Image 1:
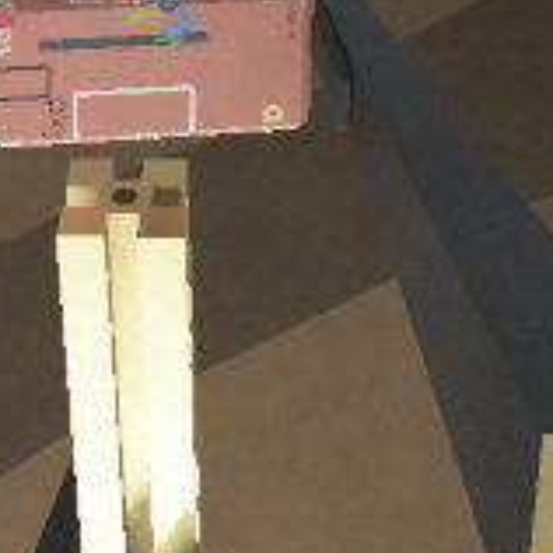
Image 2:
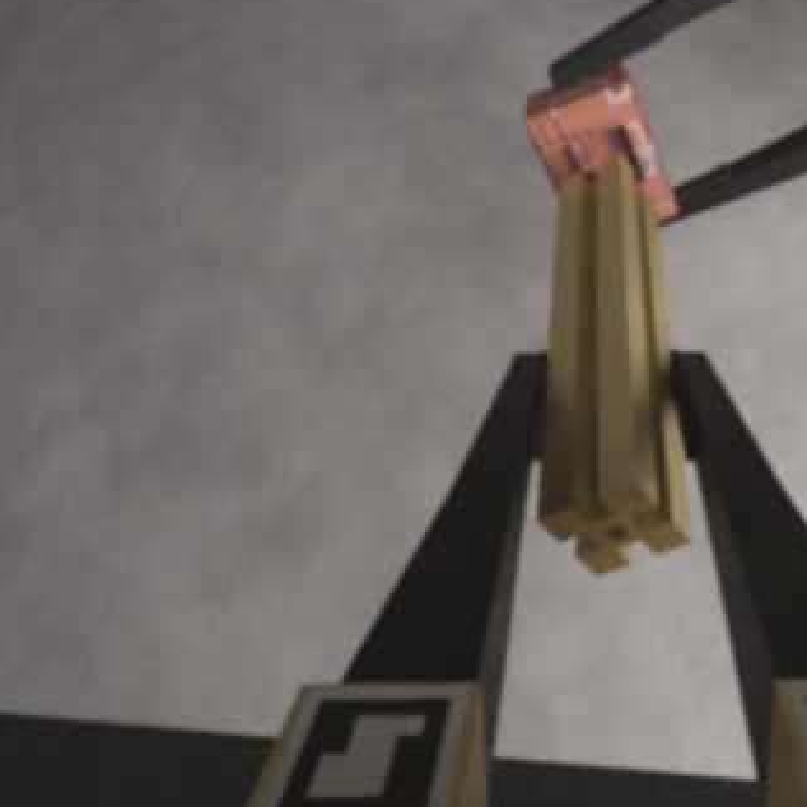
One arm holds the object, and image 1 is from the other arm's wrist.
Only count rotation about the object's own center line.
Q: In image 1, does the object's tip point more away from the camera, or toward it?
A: toward
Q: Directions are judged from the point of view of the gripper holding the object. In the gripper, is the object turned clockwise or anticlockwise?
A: anticlockwise
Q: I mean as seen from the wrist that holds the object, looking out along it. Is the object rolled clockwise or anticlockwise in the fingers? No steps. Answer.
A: anticlockwise
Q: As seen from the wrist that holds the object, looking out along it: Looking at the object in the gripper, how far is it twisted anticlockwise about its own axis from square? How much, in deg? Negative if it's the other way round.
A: 32
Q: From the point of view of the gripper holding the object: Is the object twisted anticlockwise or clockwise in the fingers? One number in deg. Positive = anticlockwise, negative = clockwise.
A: 32
